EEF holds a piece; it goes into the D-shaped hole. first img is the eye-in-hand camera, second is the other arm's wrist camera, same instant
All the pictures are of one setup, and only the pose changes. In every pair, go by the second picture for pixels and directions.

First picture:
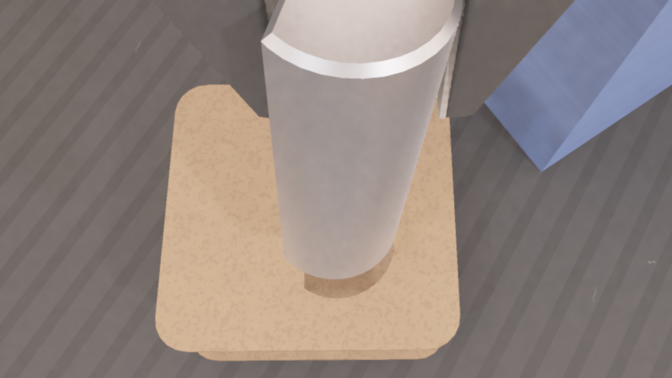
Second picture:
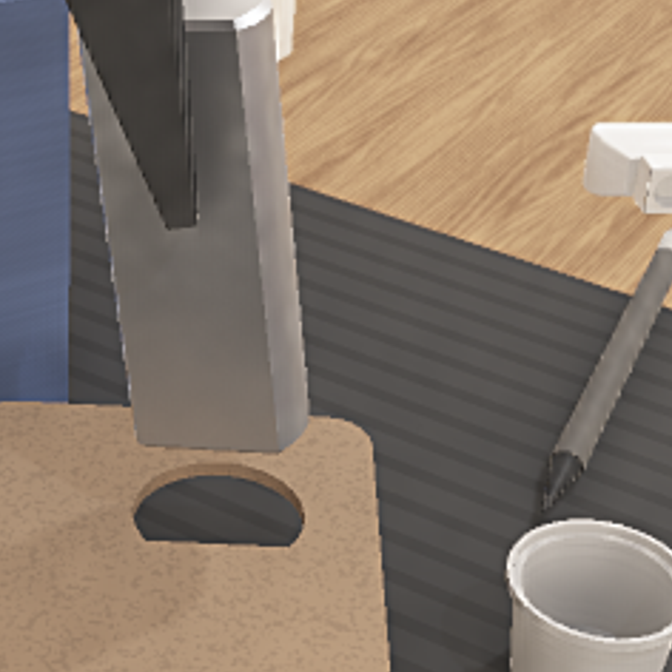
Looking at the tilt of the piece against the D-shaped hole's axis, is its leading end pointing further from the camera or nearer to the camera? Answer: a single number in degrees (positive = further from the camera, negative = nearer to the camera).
-5

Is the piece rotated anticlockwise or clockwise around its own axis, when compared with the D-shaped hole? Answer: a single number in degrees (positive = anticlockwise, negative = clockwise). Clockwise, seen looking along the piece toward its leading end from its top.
-15
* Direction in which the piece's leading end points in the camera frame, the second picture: [0.08, 0.88, 0.46]
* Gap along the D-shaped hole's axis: 17.1 mm

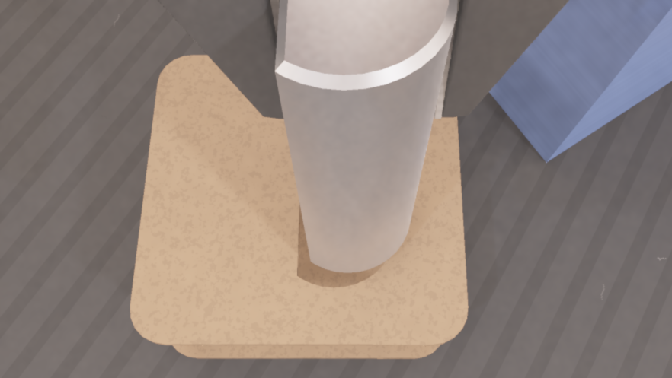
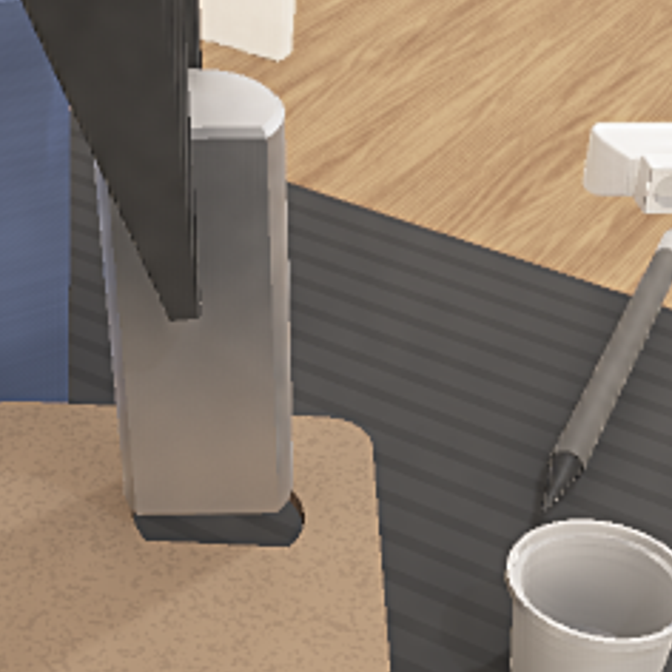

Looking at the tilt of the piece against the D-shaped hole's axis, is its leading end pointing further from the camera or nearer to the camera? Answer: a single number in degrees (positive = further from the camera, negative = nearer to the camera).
1

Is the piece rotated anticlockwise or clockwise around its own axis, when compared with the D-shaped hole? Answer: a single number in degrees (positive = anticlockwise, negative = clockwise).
0
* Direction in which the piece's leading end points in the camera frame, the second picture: [0.01, 0.83, 0.55]
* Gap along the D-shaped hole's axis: 2.7 mm

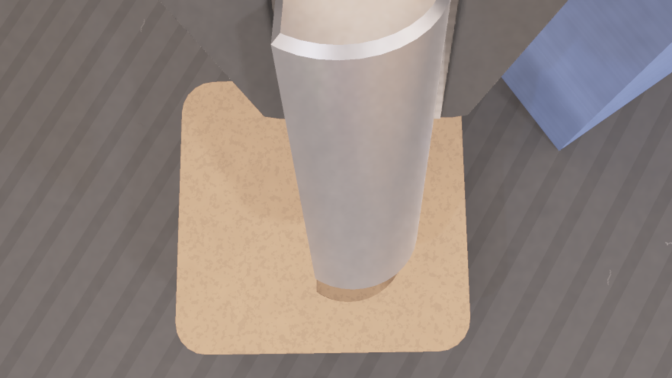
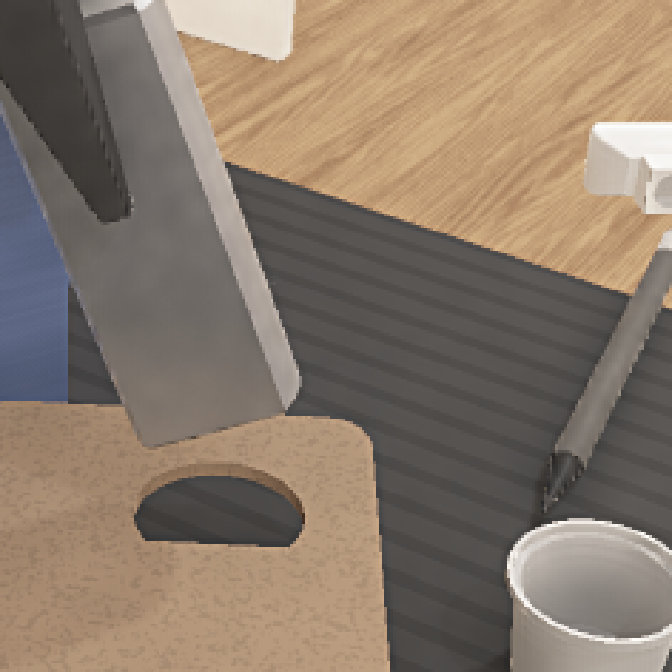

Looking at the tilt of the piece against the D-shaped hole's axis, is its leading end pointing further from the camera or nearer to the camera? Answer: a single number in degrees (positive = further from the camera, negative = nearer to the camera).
-3

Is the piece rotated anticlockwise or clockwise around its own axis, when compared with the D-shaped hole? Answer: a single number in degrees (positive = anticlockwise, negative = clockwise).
0
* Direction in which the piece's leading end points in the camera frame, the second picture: [0.29, 0.83, 0.47]
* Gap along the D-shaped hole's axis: 19.0 mm

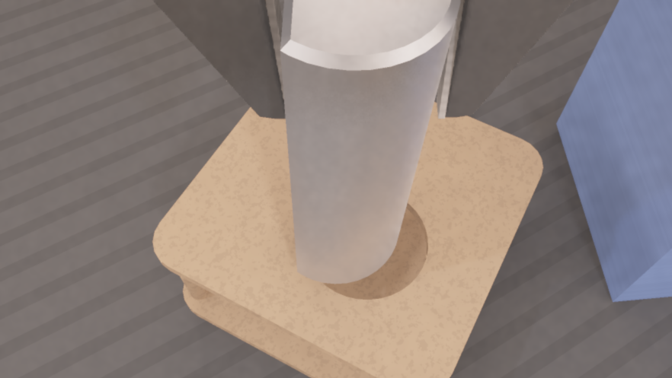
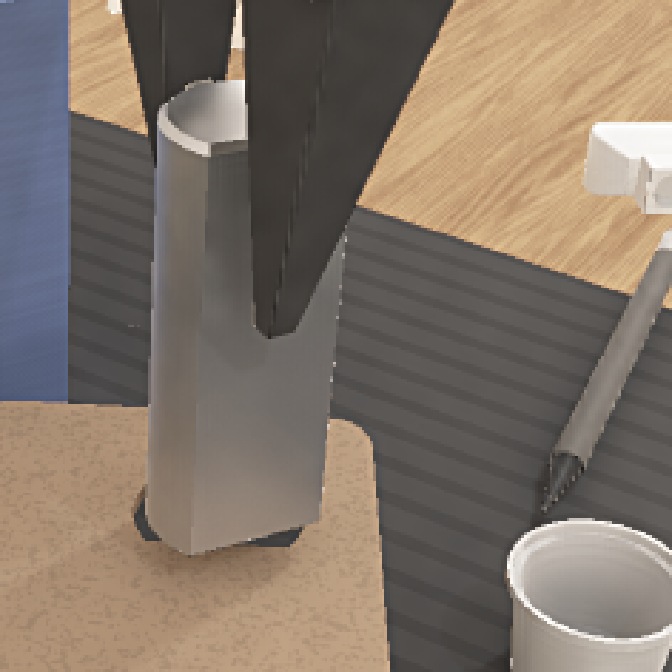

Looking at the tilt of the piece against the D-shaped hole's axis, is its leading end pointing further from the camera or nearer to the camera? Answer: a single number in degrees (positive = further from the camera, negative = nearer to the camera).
-2

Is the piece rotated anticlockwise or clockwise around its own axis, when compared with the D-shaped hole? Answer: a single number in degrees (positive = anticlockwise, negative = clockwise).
28
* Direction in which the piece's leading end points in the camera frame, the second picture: [-0.07, 0.86, 0.51]
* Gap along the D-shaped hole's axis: 4.6 mm
